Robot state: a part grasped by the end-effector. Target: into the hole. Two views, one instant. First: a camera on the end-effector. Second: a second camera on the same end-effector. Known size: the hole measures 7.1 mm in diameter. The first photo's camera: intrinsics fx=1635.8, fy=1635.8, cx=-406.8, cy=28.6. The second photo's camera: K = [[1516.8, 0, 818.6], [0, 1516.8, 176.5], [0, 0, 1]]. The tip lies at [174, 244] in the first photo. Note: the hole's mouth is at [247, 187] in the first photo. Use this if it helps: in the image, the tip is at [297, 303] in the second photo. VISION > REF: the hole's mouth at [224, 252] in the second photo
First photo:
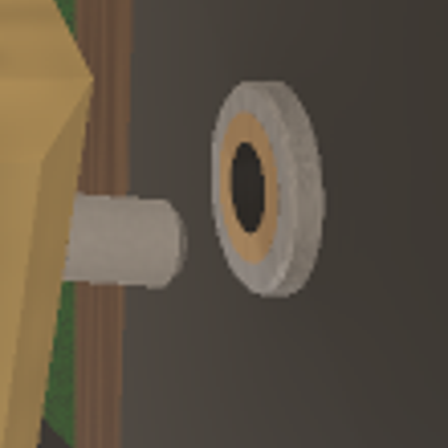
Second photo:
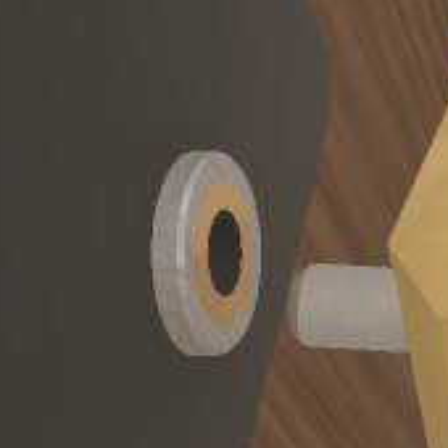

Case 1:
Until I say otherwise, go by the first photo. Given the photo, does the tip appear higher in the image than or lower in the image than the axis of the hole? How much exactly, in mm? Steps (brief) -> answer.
Tip at [174, 244], hole at [247, 187]
Gap along the axis ≈ 7.9 mm
Pushed straight in, it lands at [281, 242]
Its miss has a component of 55.5 px toward the bottom of the picture
Scale that way ≈ 13.37 px/mm
Offset = 55.5 / 13.37 = 4.2 mm
Answer: 4.2 mm lower
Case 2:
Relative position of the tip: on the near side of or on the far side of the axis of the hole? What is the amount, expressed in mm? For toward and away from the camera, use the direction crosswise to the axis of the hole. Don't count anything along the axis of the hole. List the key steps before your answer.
The first photo: tip at [174, 244], hole at [247, 187]
The second photo: tip at [297, 303], hole at [224, 252]
Let g be the gap along the axis, d the offset away from the first photo's camera, and s the offset downward in the first photo
s ≈ 4.1 mm
In the first photo it looks 5.3 mm out along the axis: 0.93 g + 0.36 d - 0.01 s = 5.3
In the second photo it looks 4.0 mm across the axis (down is positive): -0.94 d - 0.35 s = 4.0
Solving: g = 8.0 mm, d = -5.8 mm
Answer: 5.8 mm to the near side
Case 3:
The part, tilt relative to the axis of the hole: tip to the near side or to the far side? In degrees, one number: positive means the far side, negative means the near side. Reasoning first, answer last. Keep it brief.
If it were straight, the part would be seen about 71° from end-on
It's seen about 68° from end-on
Its tail end leans 71 - 68 = 3° to the near side, so its tip points to the far side
Answer: 3
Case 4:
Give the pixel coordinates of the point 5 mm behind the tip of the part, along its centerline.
[107, 239]
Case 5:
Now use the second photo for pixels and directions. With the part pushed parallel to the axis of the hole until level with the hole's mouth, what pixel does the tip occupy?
[194, 305]
